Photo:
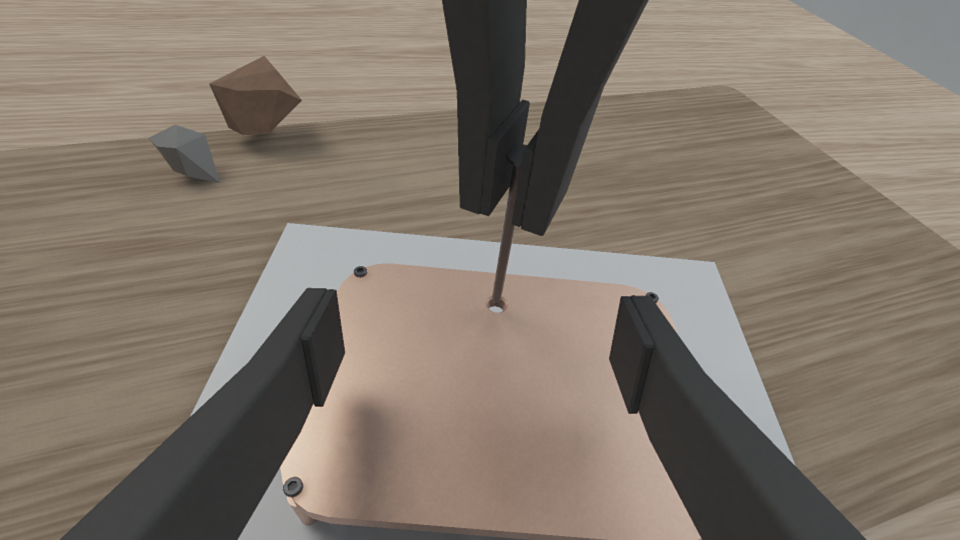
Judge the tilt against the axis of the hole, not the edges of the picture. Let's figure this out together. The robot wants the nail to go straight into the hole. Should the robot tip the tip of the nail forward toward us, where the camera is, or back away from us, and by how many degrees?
Forward toward us, 6 degrees.

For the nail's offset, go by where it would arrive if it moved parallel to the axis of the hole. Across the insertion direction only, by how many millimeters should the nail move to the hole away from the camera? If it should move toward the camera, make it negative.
+2 mm

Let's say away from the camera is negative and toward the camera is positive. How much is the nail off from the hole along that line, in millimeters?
+2 mm
